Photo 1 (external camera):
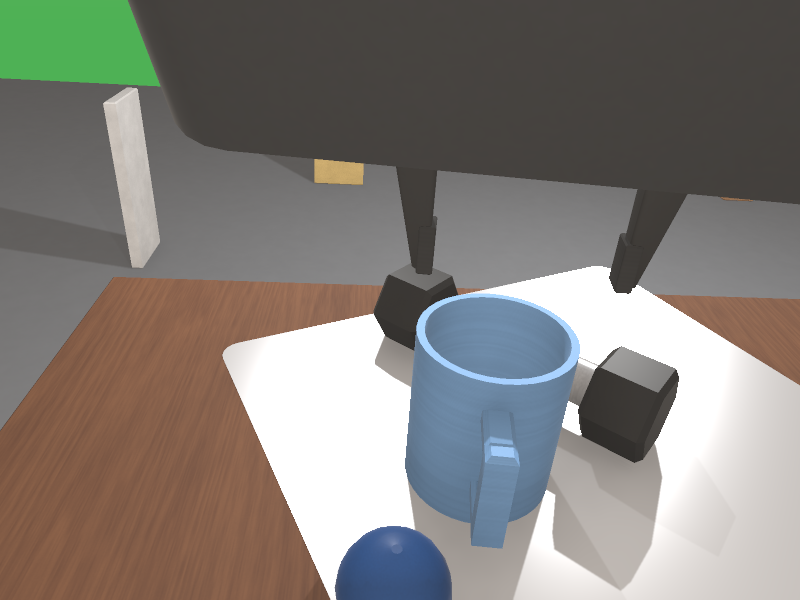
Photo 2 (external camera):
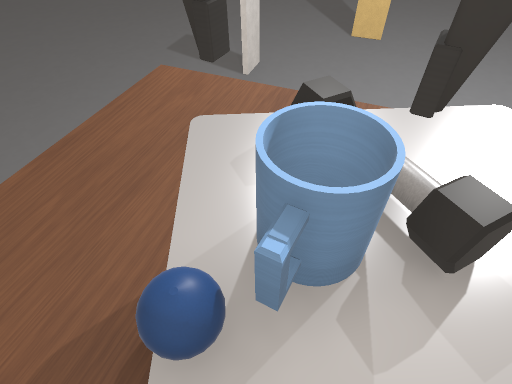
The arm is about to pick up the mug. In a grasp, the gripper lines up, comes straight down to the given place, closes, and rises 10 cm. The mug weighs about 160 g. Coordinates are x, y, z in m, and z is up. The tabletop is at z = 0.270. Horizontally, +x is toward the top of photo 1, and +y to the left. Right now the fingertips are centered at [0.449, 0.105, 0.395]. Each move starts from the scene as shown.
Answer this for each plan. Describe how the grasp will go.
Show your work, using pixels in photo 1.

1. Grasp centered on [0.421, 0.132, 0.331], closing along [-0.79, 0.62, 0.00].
Open fingertips: [374, 527] and [475, 430]
Their height above the table: 0.061 m
Way in: a finger hits the mug at [489, 426].
Answer: A finger hits the mug on the way in.

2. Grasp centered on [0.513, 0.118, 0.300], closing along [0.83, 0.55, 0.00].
Open fingertips: [411, 351] and [483, 416]
Their height above the table: 0.030 m
Way in: clear.
The fingers overlap it by 0.047 m from their tips.
Width at the pads: 0.003 m
Once gripped, the pads press on it head-on.
Weight: about 160 g
Center of mass: [484, 423], 0.038 m horizontally from the middle of where it's gripped
The pads can hold that.
Answer: It's held firmly, and lifts cleanly.

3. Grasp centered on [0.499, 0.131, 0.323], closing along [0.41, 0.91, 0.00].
Open fingertips: [364, 340] and [483, 376]
Their height above the table: 0.053 m
Way in: clear.
The fingers overlap it by 0.024 m from their tips.
Width at the pads: 0.003 m
Once gripped, the pads press on it head-on.
Weight: about 160 g
Center of mass: [484, 423], 0.035 m horizontally from the middle of where it's gripped
The pads can hold that.
Answer: It's held firmly, and lifts cleanly.
